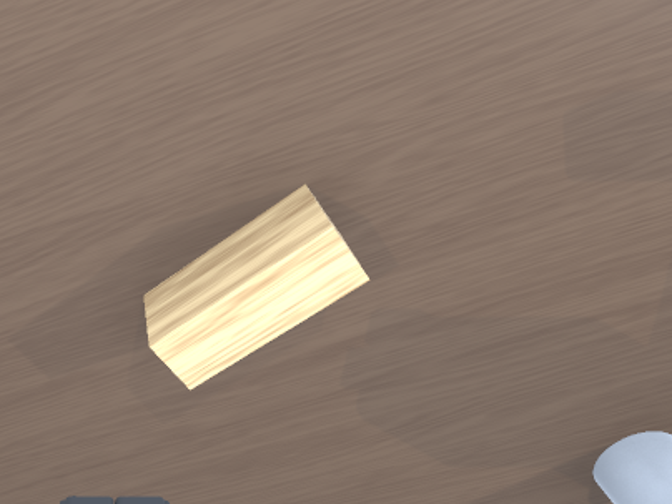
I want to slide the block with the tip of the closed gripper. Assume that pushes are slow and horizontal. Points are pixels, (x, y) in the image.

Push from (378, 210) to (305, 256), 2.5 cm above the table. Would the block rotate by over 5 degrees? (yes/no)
no
